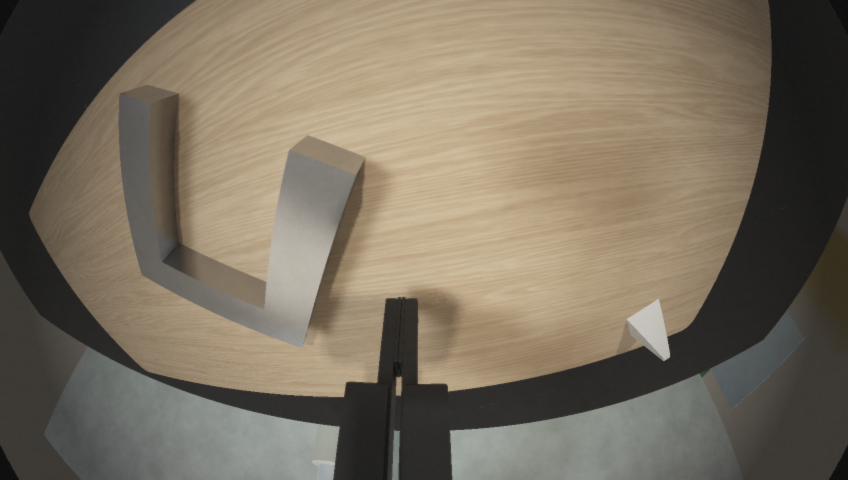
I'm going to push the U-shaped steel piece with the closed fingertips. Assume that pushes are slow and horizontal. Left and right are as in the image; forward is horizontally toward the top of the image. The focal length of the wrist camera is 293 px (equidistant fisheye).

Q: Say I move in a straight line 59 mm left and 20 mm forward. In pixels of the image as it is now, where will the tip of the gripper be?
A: [276, 273]

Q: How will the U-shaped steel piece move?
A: It slides along with almost no turn.
